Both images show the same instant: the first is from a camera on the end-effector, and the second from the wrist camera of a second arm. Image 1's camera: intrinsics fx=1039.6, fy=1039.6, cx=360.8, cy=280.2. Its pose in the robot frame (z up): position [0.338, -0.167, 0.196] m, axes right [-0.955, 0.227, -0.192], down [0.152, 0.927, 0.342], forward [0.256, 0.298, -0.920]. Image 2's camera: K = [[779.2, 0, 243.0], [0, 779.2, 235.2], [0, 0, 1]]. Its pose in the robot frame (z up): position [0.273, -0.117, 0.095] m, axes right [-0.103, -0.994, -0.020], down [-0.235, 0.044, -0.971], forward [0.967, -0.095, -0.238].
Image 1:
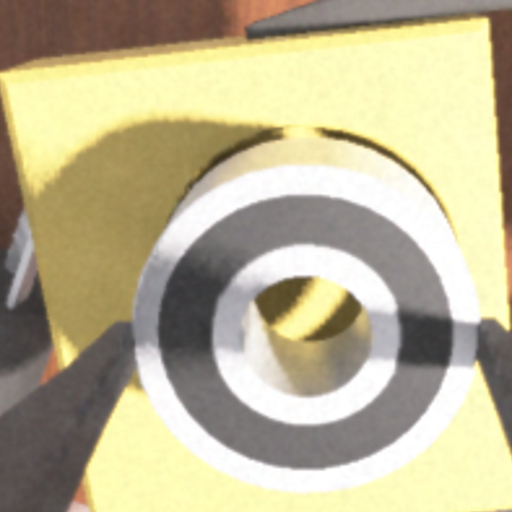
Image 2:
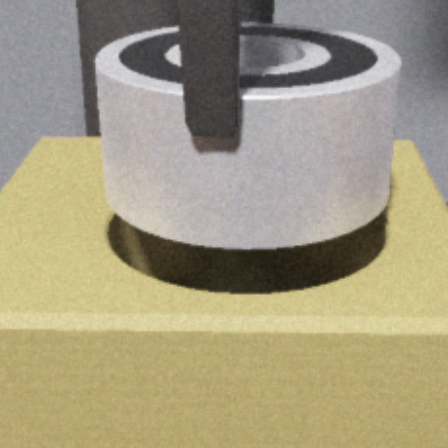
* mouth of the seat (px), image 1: [310, 274]
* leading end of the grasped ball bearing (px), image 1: [309, 287]
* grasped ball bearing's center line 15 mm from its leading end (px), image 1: [307, 328]
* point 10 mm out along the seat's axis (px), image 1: [309, 298]
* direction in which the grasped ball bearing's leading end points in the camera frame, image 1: [-0.03, -0.30, 0.95]
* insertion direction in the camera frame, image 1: [-0.03, -0.30, 0.95]
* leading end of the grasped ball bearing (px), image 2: [247, 184]
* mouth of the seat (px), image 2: [247, 221]
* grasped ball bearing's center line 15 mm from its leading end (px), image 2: [248, 76]
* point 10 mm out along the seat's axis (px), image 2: [247, 154]
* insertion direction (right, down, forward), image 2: [0.00, 0.89, 0.45]
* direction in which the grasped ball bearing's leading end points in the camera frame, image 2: [0.00, 0.89, 0.45]
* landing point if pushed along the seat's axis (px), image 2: [247, 221]
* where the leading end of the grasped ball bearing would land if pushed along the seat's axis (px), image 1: [310, 274]
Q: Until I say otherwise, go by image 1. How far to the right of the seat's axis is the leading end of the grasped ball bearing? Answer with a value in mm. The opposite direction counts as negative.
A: 0
